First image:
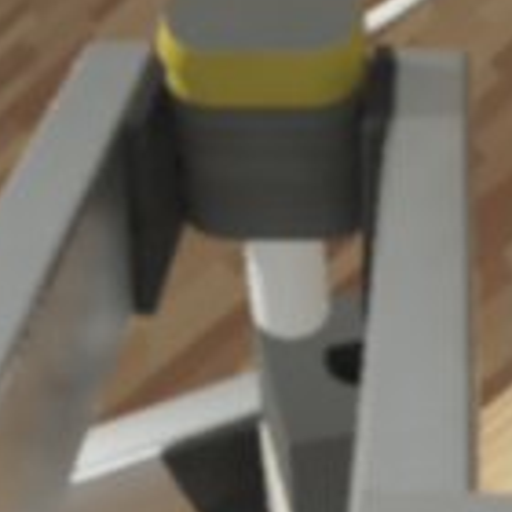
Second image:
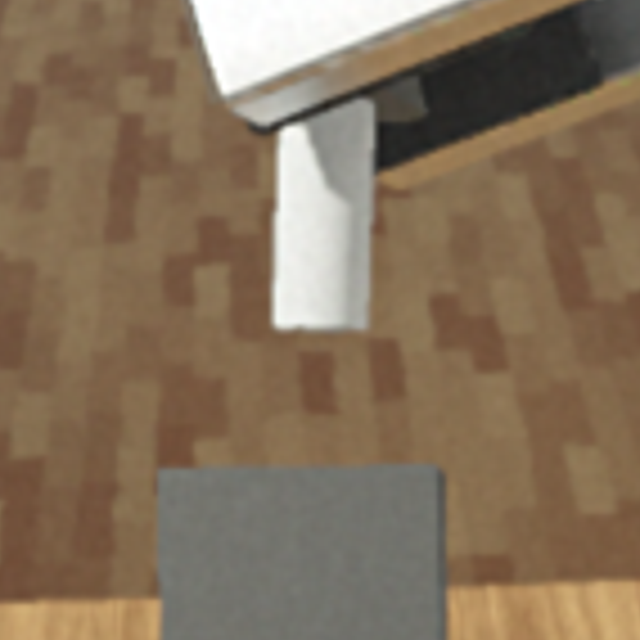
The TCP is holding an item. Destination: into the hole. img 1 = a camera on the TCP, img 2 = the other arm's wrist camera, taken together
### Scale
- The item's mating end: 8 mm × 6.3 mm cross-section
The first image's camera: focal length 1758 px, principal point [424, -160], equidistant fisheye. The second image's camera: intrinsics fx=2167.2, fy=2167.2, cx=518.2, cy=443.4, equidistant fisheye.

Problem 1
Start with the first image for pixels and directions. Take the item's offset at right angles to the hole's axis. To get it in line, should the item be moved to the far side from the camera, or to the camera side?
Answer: To the far side from the camera, 2.9 mm.
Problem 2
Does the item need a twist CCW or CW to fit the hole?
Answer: It needs a 16° twist CCW.
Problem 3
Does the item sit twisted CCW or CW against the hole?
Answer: It sits twisted 16° CW.
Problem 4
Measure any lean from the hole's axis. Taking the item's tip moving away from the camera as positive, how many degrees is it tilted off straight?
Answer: 2°
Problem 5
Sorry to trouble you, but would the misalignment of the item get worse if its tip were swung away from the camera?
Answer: Yes
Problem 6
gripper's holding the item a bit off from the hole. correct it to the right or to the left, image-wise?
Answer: to the right
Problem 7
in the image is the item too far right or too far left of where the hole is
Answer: too far left
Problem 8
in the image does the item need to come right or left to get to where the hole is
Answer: right
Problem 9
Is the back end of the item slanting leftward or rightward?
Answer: It slants leftward.
